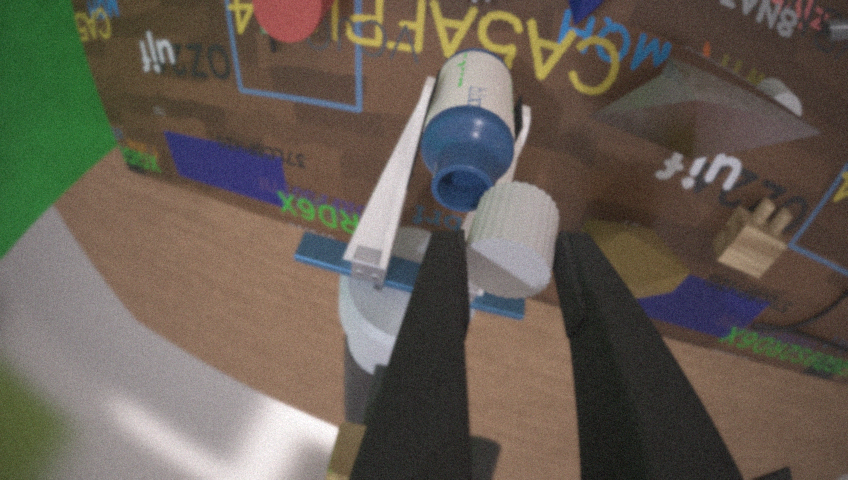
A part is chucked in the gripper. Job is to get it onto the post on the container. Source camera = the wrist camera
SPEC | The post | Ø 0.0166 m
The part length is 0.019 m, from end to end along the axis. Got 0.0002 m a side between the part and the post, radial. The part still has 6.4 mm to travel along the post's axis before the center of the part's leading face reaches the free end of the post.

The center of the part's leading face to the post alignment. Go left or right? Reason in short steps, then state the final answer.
Leading end at (518, 213), post at (462, 190)
Gap along the axis ≈ 6.4 mm
Pushed straight on, it lands at (518, 196)
Its miss has a component of 56.1 px right
Scale that way ≈ 3.8 px/mm
Offset = 56.1 / 3.8 = 14.8 mm
Answer: Left
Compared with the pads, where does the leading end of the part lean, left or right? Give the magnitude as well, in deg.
18 degrees right
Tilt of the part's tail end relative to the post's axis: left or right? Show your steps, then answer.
Leading end at (518, 213)
10 mm back along its center line: (511, 242)
If it were straight, that would be at (518, 244)
The difference has a component of 7.2 px left
At about 4.22 px/mm, that's 7.2 / 4.22 = 1.7 mm
Its tail end leans asin(1.7 / 10) = 10° that way, so its leading end points right
Answer: Left
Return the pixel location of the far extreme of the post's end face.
(462, 212)
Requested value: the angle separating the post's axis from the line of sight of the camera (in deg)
42
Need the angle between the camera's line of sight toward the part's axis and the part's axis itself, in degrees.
44
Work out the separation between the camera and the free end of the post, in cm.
10.4 cm
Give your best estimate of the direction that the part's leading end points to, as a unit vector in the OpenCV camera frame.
[0.32, -0.71, 0.62]
